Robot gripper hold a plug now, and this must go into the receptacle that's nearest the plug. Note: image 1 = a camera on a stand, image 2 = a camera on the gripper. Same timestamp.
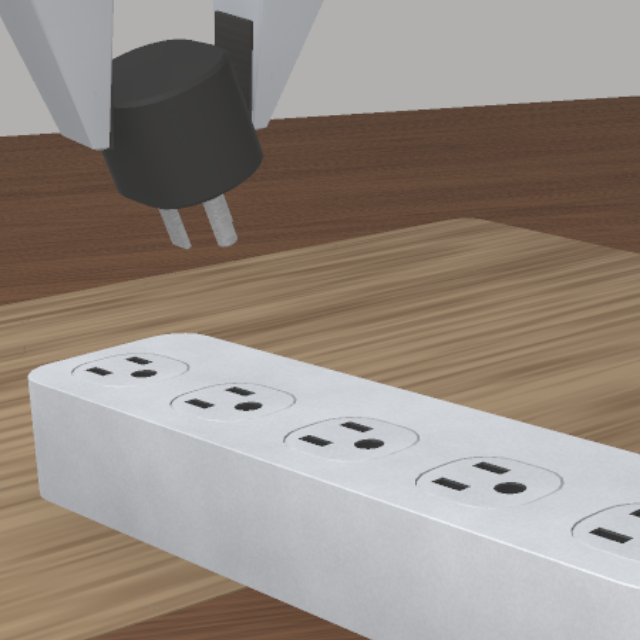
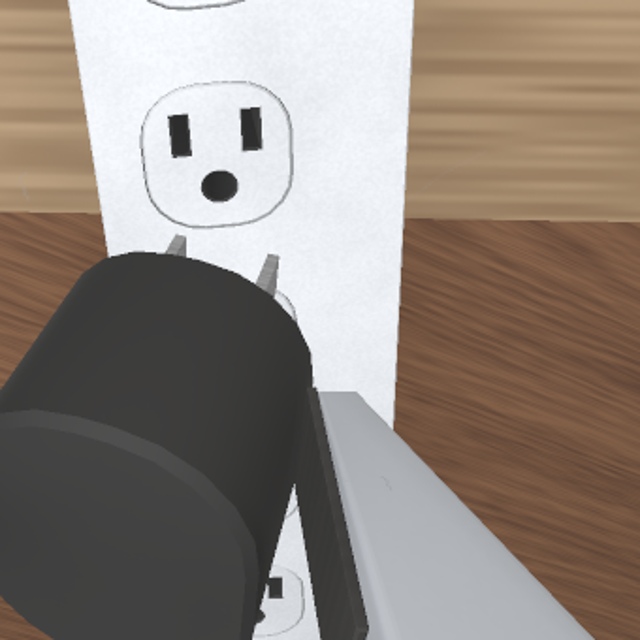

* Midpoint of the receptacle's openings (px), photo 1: (233, 401)
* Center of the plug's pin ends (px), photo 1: (214, 237)
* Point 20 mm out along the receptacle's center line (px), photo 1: (228, 323)
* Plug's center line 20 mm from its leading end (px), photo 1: (187, 163)
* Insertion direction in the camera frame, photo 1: [0.03, 0.96, 0.29]
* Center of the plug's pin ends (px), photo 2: (224, 291)
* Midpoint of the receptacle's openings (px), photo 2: (217, 158)
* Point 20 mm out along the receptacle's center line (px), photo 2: (225, 215)
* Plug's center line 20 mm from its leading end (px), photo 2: (178, 392)
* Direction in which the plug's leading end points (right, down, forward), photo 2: [0.35, -0.51, 0.79]
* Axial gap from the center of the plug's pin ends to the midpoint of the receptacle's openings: 41.3 mm
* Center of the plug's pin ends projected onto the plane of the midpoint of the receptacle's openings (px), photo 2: (207, 155)
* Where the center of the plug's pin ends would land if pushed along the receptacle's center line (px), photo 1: (225, 402)
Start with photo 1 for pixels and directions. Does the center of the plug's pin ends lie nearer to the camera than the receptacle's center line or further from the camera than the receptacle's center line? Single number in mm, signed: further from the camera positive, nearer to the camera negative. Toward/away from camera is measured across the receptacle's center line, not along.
-0.5
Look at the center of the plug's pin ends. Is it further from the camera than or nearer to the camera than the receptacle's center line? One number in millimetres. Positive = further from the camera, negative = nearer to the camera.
-0.5
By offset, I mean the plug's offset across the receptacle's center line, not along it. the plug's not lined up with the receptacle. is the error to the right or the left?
to the left
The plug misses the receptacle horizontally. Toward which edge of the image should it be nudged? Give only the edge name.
right
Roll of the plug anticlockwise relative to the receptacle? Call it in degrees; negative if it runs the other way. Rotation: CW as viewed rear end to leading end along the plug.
-6.4
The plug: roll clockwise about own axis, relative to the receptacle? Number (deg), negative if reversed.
6.4
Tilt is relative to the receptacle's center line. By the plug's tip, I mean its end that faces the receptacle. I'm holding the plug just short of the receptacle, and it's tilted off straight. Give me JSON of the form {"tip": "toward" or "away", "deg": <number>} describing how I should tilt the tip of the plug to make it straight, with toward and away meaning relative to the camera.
{"tip": "toward", "deg": 13.4}
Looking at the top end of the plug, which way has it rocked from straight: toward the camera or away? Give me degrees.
Toward the camera, 13.4°
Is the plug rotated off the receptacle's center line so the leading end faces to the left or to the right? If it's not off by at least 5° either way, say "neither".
Right
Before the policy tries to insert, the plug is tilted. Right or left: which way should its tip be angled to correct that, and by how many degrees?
Left, 15.3 degrees
